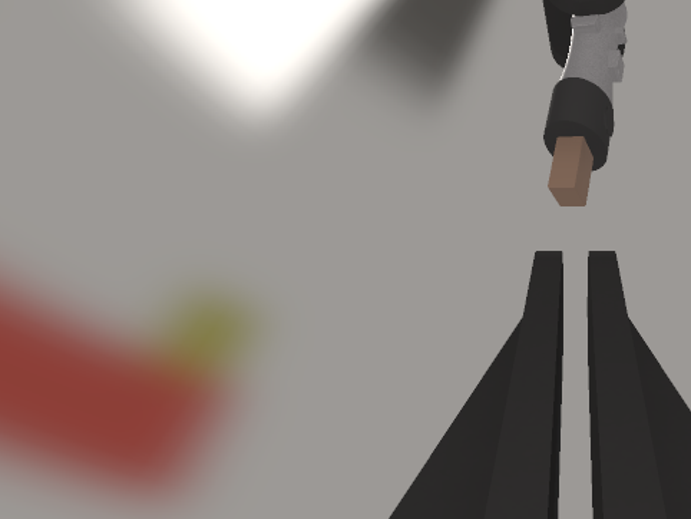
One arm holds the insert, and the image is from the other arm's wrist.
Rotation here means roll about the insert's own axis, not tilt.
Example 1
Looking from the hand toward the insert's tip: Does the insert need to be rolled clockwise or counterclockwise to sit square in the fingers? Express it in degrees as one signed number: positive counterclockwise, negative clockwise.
+15
